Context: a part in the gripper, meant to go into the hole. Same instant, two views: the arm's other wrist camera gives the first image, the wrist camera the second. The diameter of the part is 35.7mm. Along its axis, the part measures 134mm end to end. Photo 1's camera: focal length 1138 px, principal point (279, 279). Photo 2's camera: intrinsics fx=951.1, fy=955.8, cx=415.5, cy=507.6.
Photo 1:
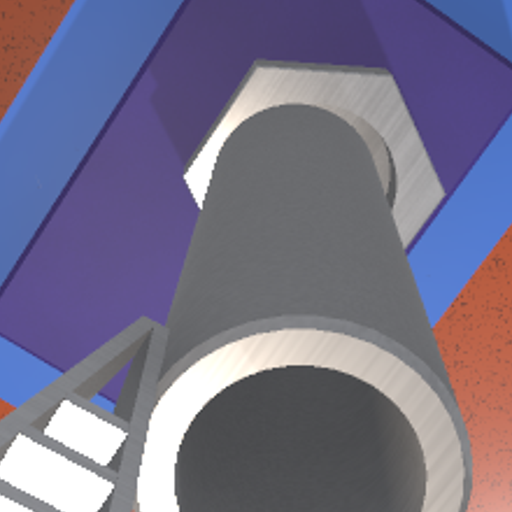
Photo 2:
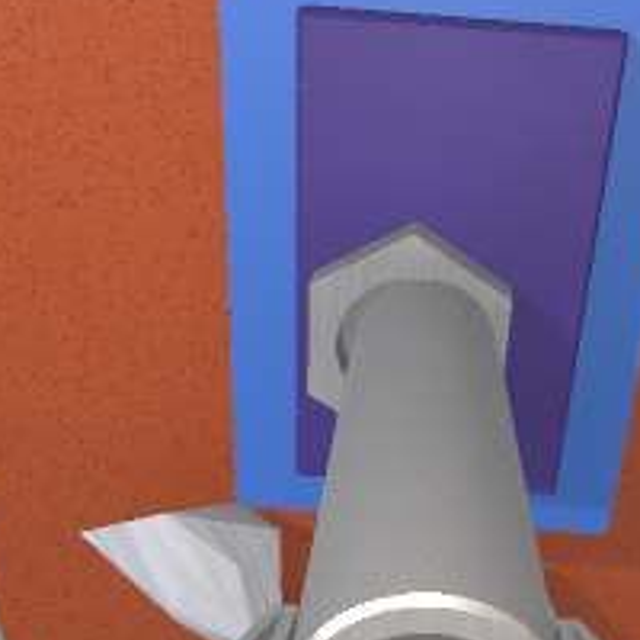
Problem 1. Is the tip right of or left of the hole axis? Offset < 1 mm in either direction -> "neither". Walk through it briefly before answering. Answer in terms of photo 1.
Tip at (294, 186), hole at (315, 186)
Gap along the axis ≈ 4.7 mm
Pushed straight in, it lands at (293, 182)
Its miss has a component of 21.8 px left
Scale that way ≈ 4.57 px/mm
Offset = 21.8 / 4.57 = 4.8 mm
So: Left
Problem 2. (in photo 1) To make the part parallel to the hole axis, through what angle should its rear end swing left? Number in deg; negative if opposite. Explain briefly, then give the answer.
Tip at (294, 186)
50 mm back along its center line: (295, 252)
If it were straight, that would be at (307, 249)
The difference has a component of 12.1 px left
At about 5.79 px/mm, that's 12.1 / 5.79 = 2.1 mm
Its rear end leans asin(2.1 / 50) = 2° that way, so its tip points right
So: -2
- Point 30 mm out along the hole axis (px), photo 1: (324, 219)
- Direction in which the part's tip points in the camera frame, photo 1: [0.01, -0.30, 0.95]
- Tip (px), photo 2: (424, 350)
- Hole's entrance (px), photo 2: (406, 349)
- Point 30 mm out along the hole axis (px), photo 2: (400, 398)
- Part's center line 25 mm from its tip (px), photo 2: (424, 388)
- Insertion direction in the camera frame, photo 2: [0.04, -0.51, 0.86]
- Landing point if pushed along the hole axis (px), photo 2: (425, 343)
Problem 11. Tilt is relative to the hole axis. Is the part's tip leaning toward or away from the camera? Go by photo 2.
It's leaning away from the camera.
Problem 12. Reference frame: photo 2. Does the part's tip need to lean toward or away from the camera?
It needs to lean toward the camera.
